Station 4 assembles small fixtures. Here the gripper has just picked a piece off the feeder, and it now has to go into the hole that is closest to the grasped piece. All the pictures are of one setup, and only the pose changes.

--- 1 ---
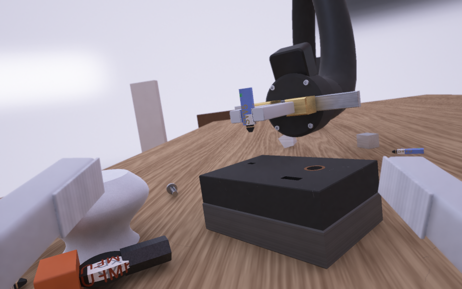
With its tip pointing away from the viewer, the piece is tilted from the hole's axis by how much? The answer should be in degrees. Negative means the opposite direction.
0.3

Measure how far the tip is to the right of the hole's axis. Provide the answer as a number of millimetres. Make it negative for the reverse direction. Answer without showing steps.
3

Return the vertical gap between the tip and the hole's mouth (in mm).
24

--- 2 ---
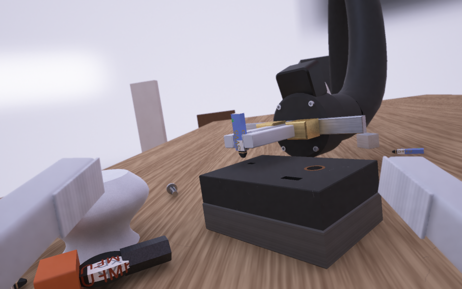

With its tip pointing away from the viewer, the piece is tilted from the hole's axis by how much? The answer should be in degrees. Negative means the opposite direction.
2.6

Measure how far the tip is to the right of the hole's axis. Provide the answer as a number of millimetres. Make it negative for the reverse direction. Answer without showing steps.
-5

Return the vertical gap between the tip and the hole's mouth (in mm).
6

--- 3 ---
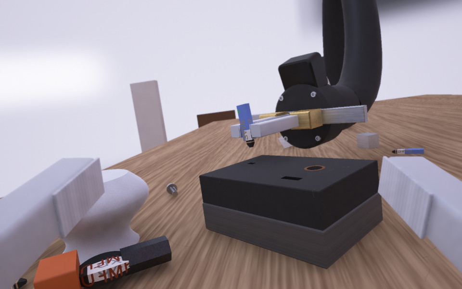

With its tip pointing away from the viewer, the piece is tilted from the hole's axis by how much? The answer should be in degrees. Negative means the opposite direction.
-4.2

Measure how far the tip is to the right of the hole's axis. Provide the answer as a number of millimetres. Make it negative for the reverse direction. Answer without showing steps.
2

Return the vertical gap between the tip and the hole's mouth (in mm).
12

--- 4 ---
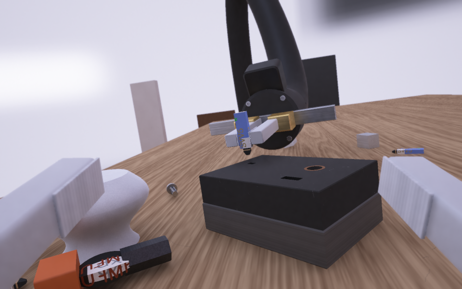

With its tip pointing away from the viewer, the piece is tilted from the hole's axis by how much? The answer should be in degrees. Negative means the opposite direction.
0.8

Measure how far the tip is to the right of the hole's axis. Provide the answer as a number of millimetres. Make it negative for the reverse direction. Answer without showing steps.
-2

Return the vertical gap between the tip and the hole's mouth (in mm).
7

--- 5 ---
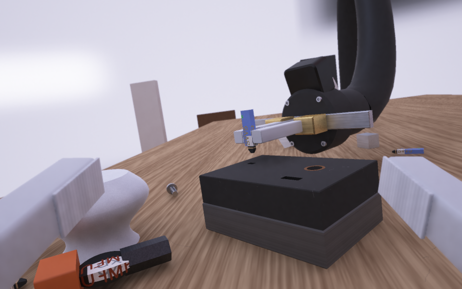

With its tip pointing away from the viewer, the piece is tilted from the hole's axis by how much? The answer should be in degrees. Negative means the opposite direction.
-0.5

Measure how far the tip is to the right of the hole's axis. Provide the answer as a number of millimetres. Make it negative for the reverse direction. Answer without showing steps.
2

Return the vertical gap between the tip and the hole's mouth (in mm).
7

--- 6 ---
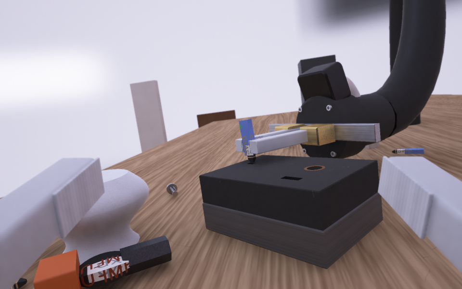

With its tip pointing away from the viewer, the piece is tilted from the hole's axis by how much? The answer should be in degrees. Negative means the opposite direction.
-3.3

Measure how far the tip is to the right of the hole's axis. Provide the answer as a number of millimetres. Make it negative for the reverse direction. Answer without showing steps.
1

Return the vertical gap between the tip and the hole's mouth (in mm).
0

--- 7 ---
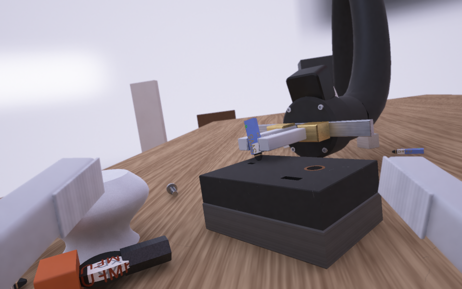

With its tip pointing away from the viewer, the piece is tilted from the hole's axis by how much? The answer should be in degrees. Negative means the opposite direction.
-15.9

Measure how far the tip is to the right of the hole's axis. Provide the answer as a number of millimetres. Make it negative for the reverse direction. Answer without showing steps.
6

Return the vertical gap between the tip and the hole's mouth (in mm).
1

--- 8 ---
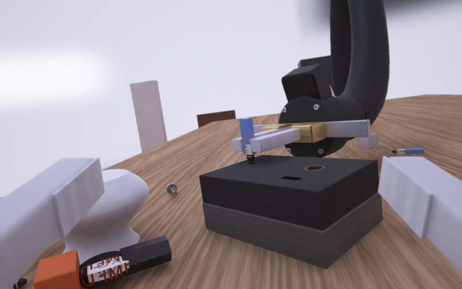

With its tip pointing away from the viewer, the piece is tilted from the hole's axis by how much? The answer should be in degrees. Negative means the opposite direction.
0.0

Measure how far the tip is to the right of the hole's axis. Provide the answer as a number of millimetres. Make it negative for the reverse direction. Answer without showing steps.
0

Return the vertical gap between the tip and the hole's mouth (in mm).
2
